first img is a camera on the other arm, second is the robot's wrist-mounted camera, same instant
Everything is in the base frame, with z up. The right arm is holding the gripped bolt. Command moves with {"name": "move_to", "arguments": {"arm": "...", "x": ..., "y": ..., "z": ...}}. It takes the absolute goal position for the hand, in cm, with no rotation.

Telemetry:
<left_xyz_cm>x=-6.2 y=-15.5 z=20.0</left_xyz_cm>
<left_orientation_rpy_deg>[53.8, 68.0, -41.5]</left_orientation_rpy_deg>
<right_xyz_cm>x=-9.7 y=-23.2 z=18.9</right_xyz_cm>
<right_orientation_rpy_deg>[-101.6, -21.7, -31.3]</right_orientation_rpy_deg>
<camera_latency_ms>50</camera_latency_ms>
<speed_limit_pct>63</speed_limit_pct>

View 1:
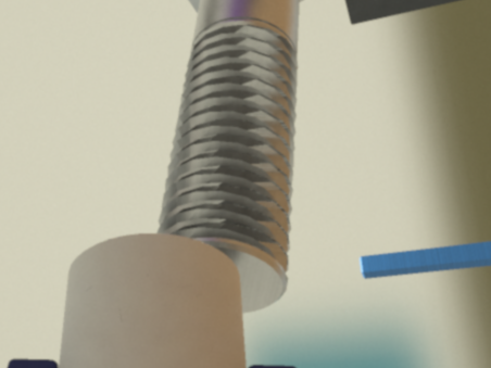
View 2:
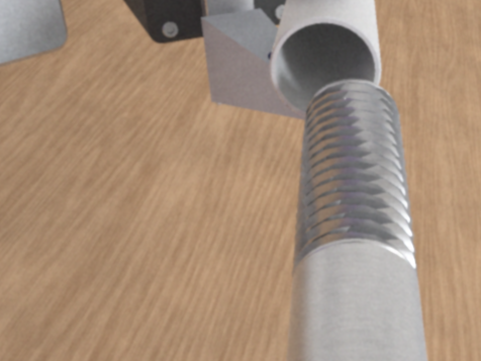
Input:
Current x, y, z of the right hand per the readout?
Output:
x=-9.7 y=-23.2 z=18.9
